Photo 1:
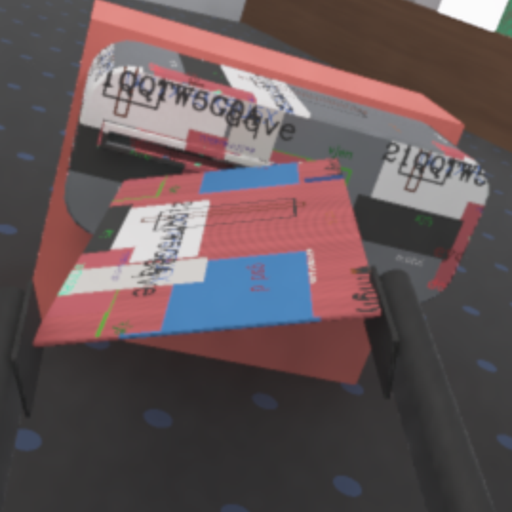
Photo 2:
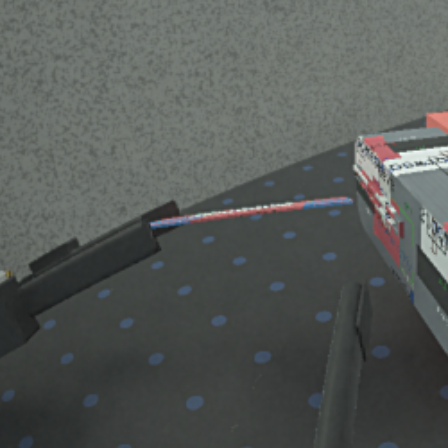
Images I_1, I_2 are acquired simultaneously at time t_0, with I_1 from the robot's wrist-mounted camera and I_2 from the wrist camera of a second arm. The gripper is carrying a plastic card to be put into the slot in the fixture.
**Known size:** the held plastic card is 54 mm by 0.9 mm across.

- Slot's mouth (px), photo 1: (212, 163)
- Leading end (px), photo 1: (230, 171)
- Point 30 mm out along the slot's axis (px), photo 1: (226, 204)
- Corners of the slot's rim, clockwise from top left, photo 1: (109, 132), (312, 183), (309, 192), (107, 141)
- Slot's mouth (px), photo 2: (373, 197)
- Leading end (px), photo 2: (349, 199)
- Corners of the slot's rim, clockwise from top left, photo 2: (355, 170), (396, 225), (396, 231), (355, 176)
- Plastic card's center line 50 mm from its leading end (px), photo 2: (227, 213)
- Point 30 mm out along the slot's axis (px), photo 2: (303, 210)
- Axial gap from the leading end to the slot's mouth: 11 mm
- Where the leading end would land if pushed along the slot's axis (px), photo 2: (375, 195)
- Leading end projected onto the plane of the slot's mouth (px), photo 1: (225, 157)

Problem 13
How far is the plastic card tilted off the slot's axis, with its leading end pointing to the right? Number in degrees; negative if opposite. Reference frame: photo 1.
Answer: +9

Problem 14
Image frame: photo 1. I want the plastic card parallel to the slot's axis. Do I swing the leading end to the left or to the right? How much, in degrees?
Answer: Left, 9 degrees

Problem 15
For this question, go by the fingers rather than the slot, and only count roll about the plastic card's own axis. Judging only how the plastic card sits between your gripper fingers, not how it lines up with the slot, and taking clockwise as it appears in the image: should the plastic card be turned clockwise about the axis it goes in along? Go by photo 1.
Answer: Yes

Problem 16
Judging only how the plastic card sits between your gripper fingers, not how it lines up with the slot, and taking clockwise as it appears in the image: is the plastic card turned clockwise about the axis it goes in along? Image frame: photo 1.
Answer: No

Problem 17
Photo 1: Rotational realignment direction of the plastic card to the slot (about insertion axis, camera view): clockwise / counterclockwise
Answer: clockwise

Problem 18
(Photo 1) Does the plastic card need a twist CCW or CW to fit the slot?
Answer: It needs a 24° twist CW.
